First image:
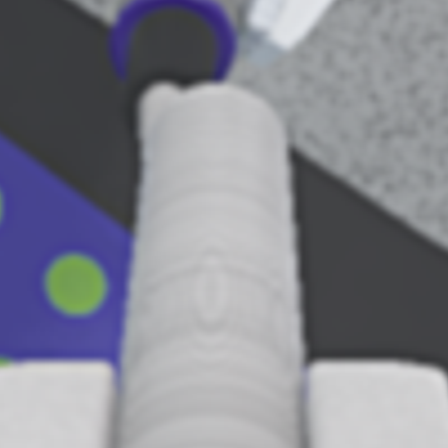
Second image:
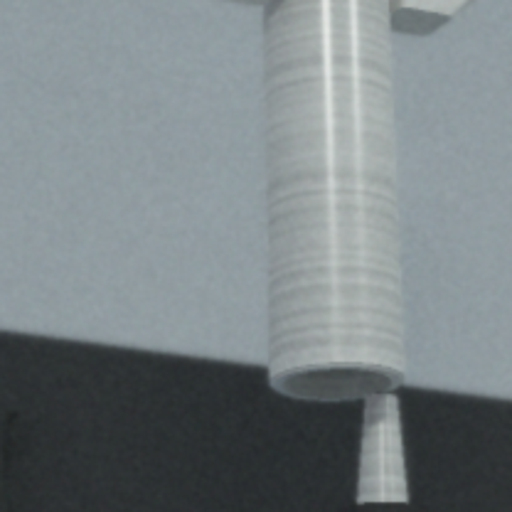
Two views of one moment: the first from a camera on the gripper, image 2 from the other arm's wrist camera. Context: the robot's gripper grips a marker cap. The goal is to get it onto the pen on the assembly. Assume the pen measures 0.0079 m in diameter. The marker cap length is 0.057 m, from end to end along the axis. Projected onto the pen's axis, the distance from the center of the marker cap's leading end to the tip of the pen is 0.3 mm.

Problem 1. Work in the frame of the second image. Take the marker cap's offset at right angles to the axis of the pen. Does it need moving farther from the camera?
Yes.
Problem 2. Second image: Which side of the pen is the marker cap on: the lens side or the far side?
the lens side
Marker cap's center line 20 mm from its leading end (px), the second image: [329, 137]
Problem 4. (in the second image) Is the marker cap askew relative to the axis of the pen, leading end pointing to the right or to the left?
Right
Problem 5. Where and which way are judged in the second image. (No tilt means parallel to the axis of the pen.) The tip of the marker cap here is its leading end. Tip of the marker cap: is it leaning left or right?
Right.
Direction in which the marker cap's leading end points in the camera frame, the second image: [0.04, 0.92, -0.39]
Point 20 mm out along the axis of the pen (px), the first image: [140, 300]
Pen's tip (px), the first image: [158, 156]
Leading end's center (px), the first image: [216, 147]
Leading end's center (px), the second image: [337, 384]
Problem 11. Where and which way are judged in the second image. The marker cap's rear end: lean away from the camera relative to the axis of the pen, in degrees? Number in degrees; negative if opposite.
2
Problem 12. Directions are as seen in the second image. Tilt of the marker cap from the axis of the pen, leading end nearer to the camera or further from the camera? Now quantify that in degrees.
Nearer, 2 deg
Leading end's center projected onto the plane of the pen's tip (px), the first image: [216, 144]
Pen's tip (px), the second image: [381, 397]
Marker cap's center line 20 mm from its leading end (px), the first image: [213, 301]
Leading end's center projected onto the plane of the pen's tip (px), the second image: [337, 388]
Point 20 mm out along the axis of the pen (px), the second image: [378, 151]
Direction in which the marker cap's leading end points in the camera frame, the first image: [0.01, -0.29, 0.96]
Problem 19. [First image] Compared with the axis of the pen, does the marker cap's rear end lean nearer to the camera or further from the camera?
Further
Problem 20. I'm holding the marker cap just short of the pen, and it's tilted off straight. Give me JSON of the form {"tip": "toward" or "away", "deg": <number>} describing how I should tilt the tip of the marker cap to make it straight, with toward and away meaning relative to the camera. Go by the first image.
{"tip": "away", "deg": 2}
